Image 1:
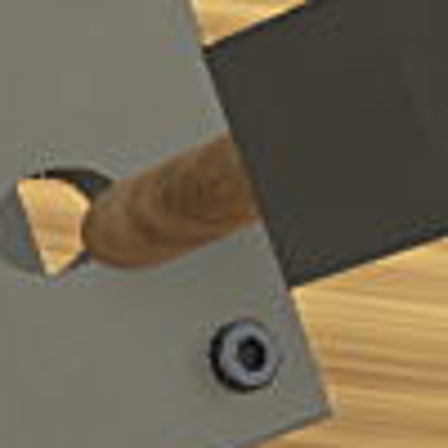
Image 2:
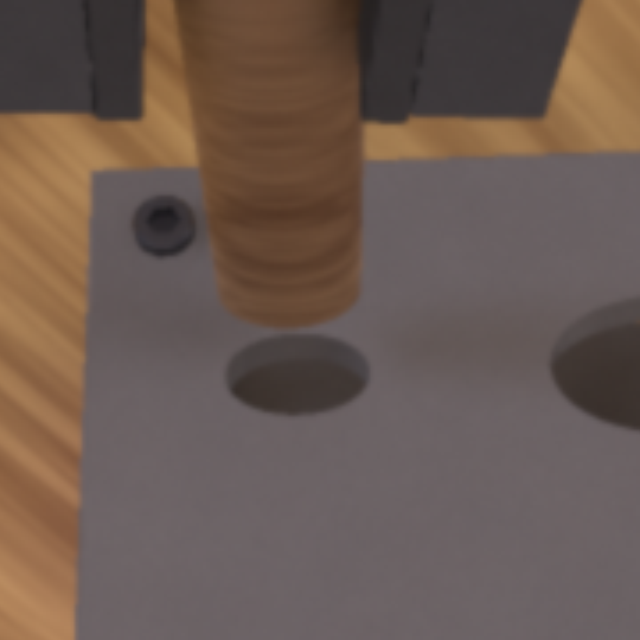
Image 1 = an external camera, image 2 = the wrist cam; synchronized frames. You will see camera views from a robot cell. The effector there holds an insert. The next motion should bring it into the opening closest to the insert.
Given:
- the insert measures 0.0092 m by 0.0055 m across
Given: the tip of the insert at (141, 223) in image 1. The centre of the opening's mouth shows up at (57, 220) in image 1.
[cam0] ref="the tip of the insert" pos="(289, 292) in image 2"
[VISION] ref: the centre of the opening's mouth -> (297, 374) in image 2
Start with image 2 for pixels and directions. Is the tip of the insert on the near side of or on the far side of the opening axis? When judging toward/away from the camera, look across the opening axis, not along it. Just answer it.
far side
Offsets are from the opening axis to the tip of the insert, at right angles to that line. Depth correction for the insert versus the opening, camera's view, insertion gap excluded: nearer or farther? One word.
nearer
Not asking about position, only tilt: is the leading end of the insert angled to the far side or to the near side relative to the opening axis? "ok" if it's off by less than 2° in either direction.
far side
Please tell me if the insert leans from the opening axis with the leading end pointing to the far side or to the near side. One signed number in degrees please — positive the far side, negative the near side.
3.7
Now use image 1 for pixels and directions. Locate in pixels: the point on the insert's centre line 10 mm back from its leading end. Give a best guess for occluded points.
(226, 184)
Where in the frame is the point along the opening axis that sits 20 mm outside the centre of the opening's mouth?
(232, 162)
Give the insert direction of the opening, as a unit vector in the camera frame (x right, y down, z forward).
[-0.45, 0.15, 0.88]
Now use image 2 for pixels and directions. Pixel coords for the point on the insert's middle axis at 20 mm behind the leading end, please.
(278, 134)
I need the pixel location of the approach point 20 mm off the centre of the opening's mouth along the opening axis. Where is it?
(286, 222)
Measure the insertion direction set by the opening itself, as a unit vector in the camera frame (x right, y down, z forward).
[0.07, 0.42, 0.91]
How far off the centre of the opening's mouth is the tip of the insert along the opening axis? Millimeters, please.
8 mm
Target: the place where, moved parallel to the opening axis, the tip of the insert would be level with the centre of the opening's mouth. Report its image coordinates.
(293, 351)
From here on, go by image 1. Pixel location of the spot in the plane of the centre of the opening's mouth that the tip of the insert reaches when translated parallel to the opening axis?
(69, 246)
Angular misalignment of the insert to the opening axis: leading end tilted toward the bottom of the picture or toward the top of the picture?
down
